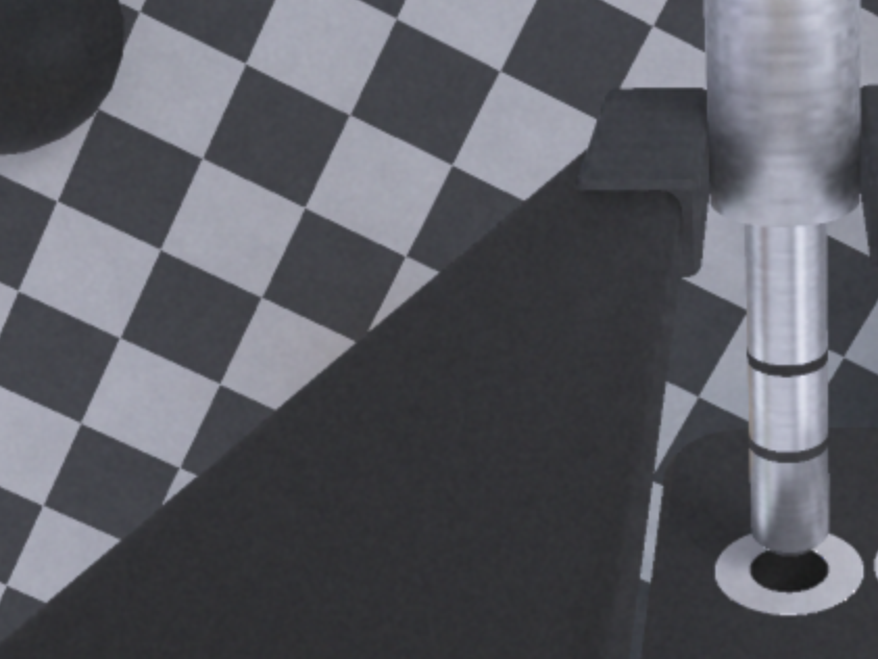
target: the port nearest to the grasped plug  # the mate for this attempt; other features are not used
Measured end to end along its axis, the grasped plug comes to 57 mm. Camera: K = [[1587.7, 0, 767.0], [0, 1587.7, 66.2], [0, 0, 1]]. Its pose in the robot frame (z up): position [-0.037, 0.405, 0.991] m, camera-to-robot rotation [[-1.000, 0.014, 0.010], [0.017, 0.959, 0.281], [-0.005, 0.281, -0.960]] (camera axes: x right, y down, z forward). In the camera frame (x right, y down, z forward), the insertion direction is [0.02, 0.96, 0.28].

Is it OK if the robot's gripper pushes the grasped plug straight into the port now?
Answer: Yes. It's lined up and straight, so push it straight in.

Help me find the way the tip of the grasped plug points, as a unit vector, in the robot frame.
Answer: [0.00, 1.00, 0.00]

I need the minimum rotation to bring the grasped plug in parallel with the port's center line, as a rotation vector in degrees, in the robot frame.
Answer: [0, 0, 0]
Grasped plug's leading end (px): (790, 540)
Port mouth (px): (789, 569)
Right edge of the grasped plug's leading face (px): (817, 540)
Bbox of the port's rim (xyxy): [749, 546, 828, 593]
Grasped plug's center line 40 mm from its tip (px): (783, 73)
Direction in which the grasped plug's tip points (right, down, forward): [0.02, 0.96, 0.28]
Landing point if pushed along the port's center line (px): (790, 569)
